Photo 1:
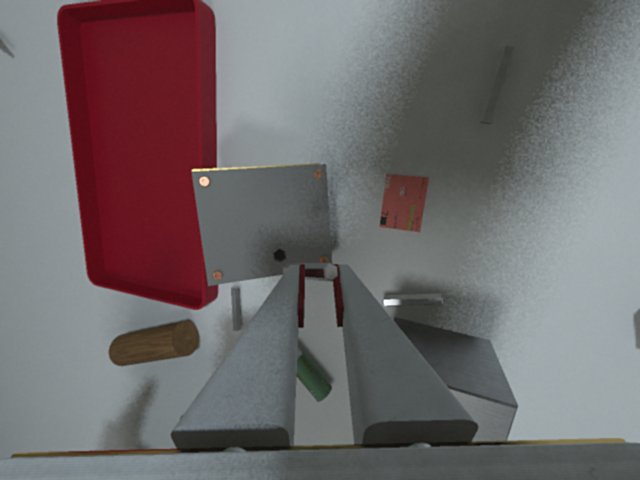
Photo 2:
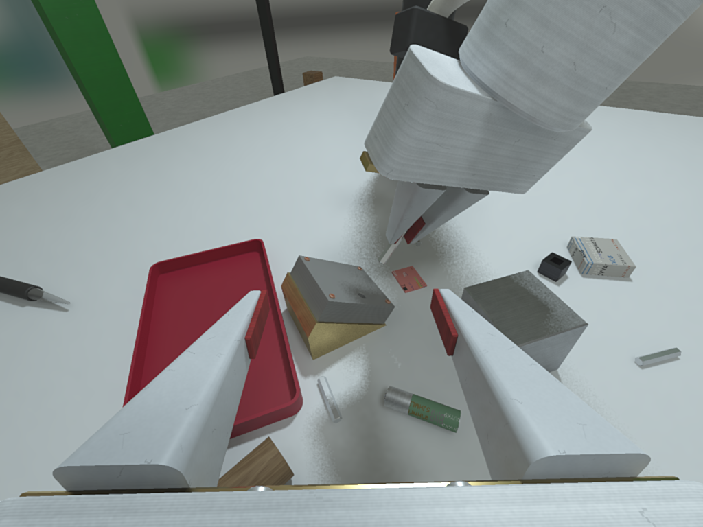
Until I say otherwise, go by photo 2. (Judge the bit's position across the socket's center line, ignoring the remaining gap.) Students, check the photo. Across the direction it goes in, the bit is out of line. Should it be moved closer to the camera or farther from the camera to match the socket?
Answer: Farther
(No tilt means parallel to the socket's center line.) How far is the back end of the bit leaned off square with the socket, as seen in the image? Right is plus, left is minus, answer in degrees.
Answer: 4°
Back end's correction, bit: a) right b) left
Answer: b
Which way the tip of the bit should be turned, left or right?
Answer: It should be turned to the right.
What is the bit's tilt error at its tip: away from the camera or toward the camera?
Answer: The tip is off by 21° toward the camera.
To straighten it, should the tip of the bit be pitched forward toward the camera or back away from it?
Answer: The tip should be pitched back away from the camera.
